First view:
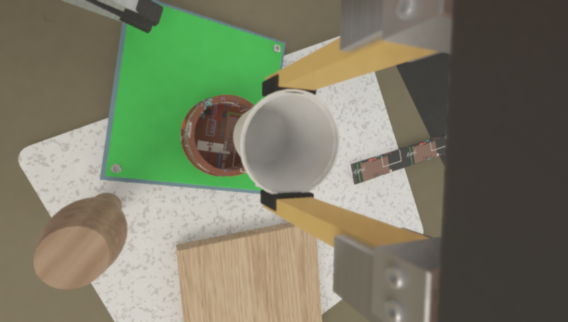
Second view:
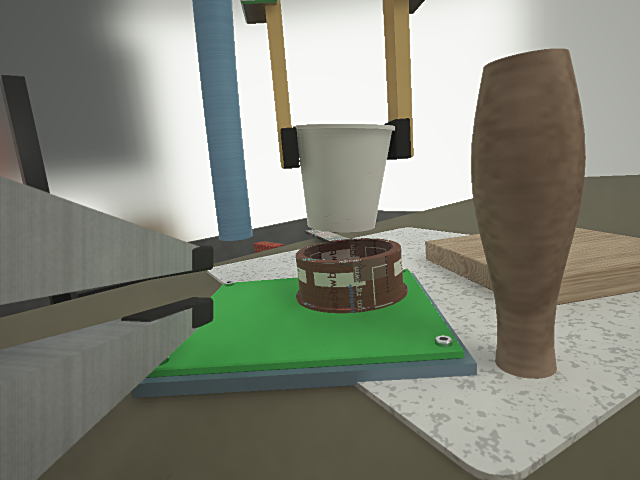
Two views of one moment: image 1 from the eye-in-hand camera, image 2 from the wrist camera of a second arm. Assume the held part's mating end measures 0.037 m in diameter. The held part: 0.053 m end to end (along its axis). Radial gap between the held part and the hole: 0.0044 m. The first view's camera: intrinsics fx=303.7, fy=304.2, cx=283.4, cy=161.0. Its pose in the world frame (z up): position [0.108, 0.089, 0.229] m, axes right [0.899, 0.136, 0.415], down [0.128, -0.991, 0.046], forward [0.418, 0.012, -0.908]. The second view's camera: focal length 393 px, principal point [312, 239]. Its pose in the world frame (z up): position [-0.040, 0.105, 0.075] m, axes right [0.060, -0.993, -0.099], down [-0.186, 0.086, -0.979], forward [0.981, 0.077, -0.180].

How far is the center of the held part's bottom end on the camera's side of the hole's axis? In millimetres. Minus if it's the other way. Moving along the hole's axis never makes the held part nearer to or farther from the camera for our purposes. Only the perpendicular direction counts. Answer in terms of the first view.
-18.0
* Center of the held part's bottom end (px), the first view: [261, 136]
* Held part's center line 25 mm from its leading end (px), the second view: [342, 180]
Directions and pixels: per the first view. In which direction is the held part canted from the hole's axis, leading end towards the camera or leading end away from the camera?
Away
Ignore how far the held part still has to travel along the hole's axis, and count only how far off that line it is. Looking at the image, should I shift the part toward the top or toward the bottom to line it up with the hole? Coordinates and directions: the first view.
Shift it toward the top of the image.
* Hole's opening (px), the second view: [347, 248]
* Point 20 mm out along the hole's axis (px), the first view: [238, 134]
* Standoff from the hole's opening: 9.5 mm
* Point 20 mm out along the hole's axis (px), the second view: [344, 210]
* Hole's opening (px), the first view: [230, 135]
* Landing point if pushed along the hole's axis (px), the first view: [256, 136]
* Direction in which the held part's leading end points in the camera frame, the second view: [-0.01, 0.98, 0.22]
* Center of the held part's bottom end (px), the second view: [341, 225]
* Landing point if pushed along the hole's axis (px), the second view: [342, 242]
